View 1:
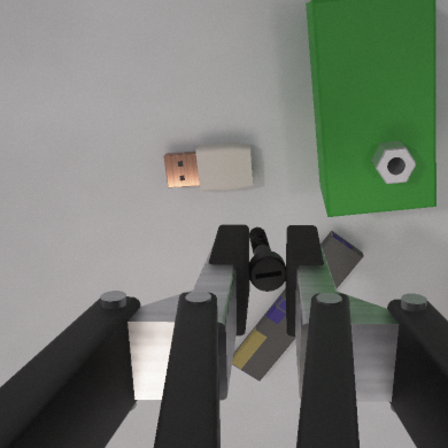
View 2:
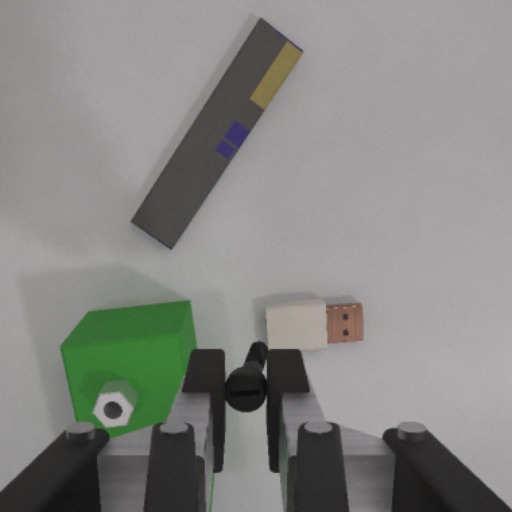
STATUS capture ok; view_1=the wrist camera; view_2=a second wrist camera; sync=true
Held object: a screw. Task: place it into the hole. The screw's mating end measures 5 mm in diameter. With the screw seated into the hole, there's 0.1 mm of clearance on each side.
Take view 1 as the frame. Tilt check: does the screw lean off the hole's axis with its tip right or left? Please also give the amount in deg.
left, 7 deg
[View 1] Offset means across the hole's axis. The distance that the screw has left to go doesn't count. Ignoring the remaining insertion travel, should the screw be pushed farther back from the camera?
No.
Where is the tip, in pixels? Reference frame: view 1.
(257, 234)
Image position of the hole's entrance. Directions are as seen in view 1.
(396, 166)
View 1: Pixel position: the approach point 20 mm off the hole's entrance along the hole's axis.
(410, 183)
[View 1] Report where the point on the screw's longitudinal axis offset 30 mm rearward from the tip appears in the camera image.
(268, 273)
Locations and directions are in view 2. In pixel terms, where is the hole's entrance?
(112, 410)
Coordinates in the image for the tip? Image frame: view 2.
(259, 349)
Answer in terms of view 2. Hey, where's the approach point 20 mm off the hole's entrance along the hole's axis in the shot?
(99, 440)
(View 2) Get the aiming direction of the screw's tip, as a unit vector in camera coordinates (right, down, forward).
[0.12, -0.36, 0.93]
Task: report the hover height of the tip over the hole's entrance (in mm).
6.0 mm
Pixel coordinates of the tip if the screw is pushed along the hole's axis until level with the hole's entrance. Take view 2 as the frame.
(258, 343)
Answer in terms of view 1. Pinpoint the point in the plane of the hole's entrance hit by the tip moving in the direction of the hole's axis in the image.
(257, 228)
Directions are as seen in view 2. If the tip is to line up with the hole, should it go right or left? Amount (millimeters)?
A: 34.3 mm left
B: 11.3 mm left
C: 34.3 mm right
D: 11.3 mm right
A
